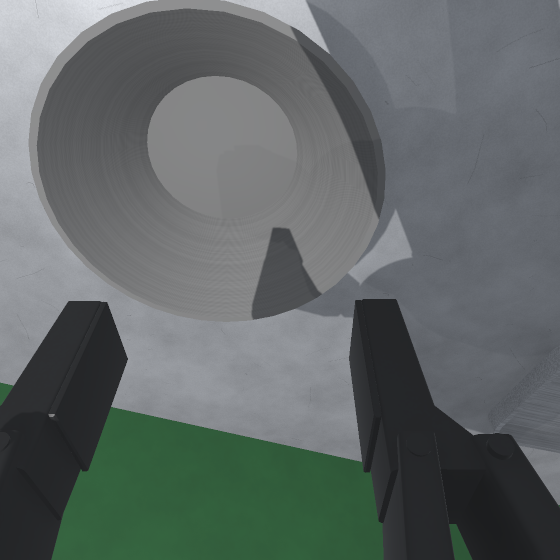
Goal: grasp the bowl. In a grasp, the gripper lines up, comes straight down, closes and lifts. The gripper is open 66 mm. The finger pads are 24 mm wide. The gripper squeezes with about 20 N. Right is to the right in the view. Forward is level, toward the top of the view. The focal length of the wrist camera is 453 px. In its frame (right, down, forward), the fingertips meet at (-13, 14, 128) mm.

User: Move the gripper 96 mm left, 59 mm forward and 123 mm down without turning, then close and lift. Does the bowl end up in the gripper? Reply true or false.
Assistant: false

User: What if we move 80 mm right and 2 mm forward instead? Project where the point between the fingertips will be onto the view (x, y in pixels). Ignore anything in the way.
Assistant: (522, 328)

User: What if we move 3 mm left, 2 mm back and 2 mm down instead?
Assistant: (224, 332)

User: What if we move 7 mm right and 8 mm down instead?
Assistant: (261, 312)
